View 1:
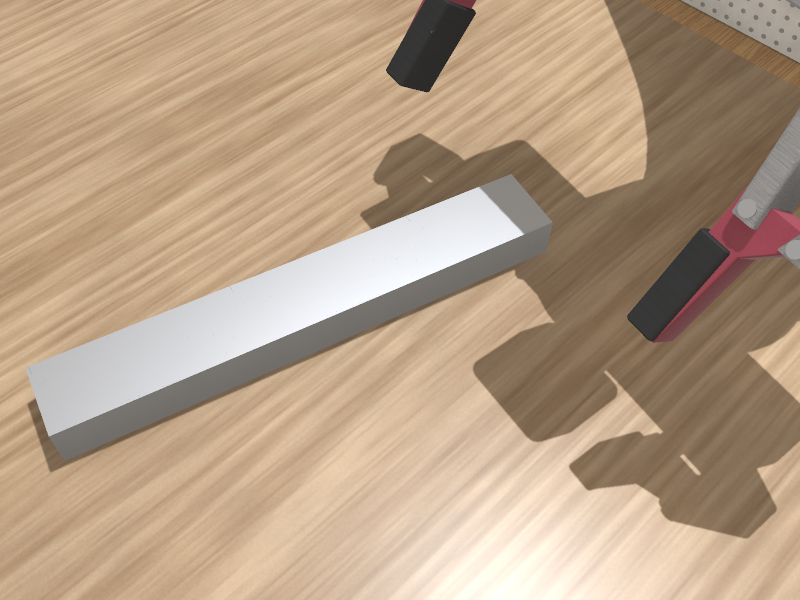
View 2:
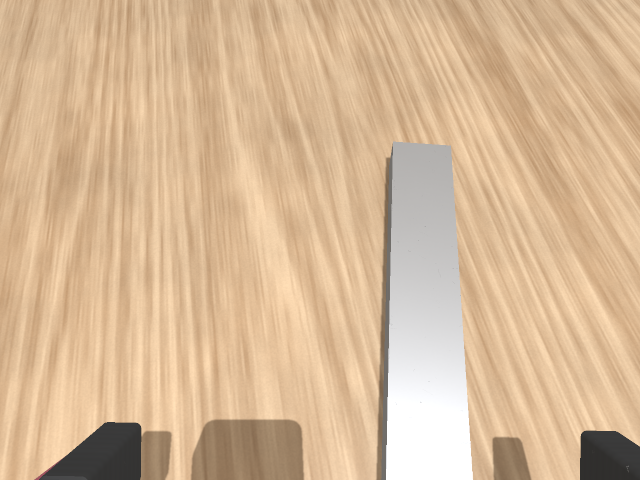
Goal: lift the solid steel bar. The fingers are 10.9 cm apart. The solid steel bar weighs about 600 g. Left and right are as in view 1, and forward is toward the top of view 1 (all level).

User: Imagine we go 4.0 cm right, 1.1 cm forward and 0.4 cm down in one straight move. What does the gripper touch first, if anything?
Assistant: Nothing
